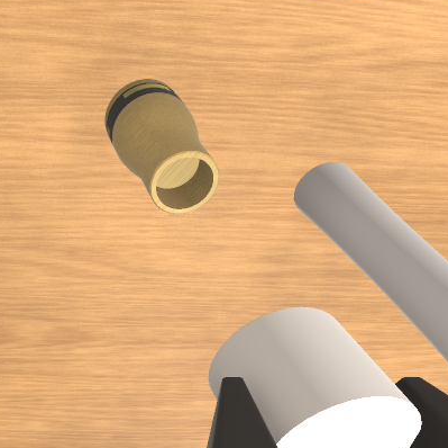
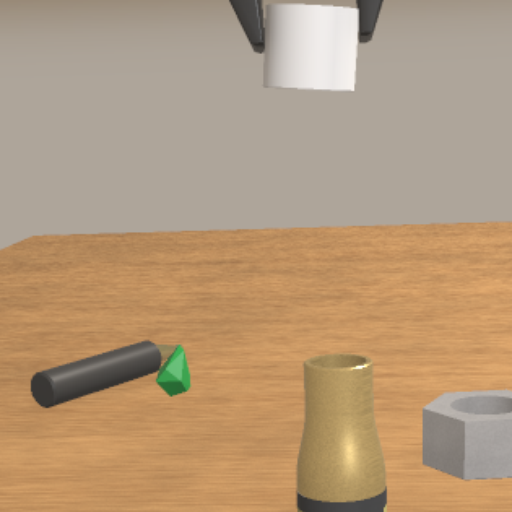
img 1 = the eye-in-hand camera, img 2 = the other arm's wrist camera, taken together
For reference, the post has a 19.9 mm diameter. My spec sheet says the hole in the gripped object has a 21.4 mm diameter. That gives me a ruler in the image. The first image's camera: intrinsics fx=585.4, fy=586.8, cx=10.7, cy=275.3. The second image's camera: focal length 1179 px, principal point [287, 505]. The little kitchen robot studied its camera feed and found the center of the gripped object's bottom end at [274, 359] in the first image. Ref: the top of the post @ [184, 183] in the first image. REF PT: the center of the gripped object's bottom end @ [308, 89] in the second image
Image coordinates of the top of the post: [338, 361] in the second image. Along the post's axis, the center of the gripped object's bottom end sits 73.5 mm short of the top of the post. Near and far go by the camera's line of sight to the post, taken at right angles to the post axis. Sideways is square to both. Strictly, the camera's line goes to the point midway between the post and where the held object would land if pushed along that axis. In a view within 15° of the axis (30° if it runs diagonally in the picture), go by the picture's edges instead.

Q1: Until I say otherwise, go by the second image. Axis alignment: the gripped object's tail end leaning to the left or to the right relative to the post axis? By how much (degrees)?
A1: right, 5°
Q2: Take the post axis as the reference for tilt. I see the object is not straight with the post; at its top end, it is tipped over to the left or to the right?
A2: It is tipped to the right.
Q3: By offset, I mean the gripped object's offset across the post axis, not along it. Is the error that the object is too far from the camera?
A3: Yes
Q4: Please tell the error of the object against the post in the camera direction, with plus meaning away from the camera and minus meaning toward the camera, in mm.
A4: +3 mm
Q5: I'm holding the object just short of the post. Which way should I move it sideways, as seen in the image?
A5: Right.
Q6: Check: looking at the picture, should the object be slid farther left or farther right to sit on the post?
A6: Farther right
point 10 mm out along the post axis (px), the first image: [195, 201]
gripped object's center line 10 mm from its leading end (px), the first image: [304, 401]
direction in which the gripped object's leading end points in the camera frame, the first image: [-0.14, -0.58, 0.80]
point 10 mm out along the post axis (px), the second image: [337, 326]
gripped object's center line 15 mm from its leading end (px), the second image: [311, 29]
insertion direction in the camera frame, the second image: [0.04, 0.94, 0.34]
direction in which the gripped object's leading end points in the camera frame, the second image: [-0.05, 0.94, 0.34]
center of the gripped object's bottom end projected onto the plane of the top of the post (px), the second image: [317, 359]
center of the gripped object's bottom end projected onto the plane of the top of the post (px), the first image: [165, 175]
